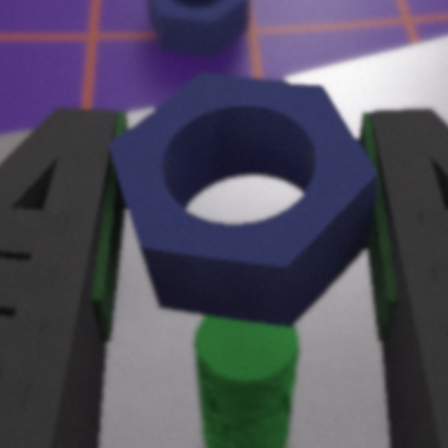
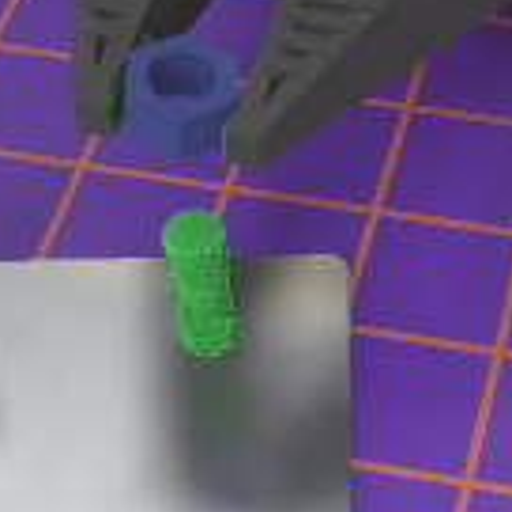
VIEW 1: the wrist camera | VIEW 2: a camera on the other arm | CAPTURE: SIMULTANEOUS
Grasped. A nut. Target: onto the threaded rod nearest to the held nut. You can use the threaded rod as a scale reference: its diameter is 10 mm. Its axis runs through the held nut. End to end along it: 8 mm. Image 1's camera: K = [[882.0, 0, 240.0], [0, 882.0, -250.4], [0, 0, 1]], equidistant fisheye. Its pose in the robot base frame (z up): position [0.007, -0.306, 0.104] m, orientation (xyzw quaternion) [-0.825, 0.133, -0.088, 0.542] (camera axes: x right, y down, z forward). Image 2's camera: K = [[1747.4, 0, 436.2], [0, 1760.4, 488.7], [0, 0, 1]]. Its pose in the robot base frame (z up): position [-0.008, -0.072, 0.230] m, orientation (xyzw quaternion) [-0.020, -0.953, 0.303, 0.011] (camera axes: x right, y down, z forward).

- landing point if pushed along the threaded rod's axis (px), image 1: (247, 358)
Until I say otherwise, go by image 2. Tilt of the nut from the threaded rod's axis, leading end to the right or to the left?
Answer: left
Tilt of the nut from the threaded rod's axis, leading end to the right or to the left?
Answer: left
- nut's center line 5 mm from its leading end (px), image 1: (243, 191)
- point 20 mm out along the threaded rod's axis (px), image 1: (248, 219)
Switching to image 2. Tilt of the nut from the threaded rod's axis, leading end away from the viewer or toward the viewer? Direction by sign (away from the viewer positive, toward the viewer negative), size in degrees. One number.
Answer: 1
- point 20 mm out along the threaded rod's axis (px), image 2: (179, 136)
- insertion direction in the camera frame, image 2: [-0.01, 0.58, 0.82]
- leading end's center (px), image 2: (183, 119)
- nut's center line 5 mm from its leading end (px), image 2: (182, 94)
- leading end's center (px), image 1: (248, 230)
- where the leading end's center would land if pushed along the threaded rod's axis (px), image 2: (197, 221)
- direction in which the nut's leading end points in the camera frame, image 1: [0.09, 0.91, 0.41]
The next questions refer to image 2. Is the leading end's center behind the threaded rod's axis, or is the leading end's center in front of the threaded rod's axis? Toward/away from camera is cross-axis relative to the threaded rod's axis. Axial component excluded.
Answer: behind
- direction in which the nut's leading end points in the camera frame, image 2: [-0.10, 0.57, 0.82]
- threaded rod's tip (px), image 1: (247, 339)
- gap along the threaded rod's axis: 21 mm
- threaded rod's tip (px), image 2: (193, 230)
